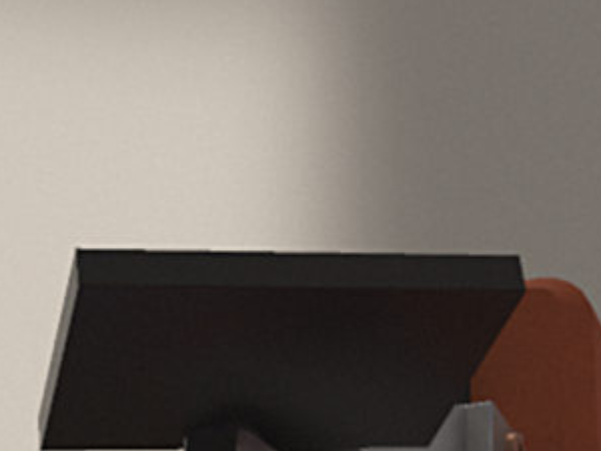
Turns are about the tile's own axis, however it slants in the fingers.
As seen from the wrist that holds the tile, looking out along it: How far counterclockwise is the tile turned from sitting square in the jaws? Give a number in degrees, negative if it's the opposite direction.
-9
